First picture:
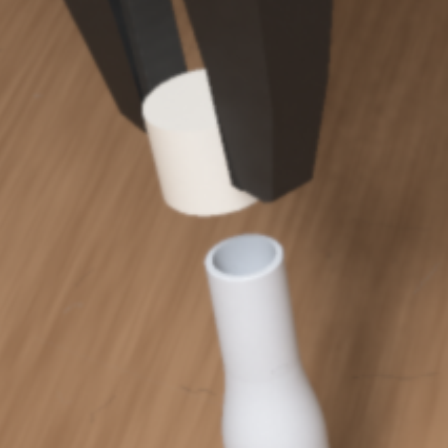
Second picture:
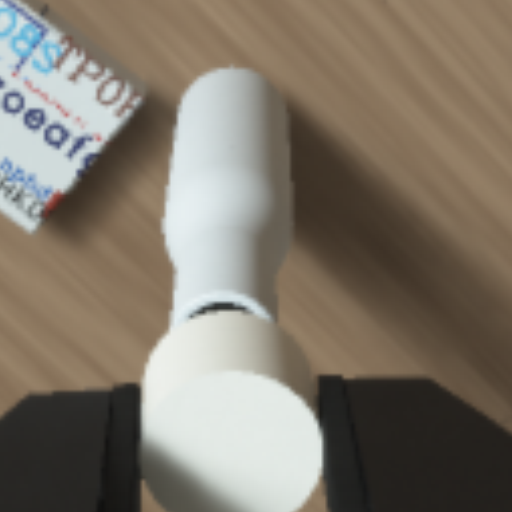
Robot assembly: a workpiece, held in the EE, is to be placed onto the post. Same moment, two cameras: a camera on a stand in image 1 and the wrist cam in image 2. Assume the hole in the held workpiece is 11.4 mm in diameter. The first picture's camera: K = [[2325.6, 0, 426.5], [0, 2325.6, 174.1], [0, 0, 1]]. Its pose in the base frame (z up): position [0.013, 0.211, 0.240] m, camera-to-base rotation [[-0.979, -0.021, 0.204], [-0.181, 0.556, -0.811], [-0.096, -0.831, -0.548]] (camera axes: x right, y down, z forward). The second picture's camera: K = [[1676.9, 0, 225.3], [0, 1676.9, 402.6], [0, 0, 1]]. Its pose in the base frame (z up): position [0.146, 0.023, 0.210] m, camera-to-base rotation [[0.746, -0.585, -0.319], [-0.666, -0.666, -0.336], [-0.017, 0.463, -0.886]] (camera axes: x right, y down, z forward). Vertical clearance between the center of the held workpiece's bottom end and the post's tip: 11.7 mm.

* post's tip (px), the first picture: (244, 256)
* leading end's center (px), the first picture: (220, 183)
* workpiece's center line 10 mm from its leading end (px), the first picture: (205, 117)
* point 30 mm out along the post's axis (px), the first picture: (210, 59)
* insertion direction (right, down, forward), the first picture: [0.10, 0.83, 0.55]
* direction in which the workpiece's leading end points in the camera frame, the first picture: [0.14, 0.83, 0.54]
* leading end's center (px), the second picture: (228, 387)
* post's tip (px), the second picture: (223, 342)
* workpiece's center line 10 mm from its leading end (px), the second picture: (230, 439)
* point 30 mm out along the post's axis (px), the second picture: (216, 507)
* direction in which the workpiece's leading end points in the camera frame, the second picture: [-0.02, -0.44, 0.90]
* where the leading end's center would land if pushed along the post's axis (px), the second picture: (230, 331)
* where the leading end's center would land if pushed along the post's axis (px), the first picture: (233, 258)
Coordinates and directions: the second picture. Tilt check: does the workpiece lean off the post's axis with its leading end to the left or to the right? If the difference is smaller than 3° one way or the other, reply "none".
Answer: none
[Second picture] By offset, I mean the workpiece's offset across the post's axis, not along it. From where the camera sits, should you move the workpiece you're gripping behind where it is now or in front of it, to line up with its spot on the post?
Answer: Behind
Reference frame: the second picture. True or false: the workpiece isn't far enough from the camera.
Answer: True
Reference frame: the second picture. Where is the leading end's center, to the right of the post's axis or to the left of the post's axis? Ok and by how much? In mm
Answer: 0.6 mm right
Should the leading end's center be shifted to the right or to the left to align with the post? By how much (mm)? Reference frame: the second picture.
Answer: 0.6 mm left
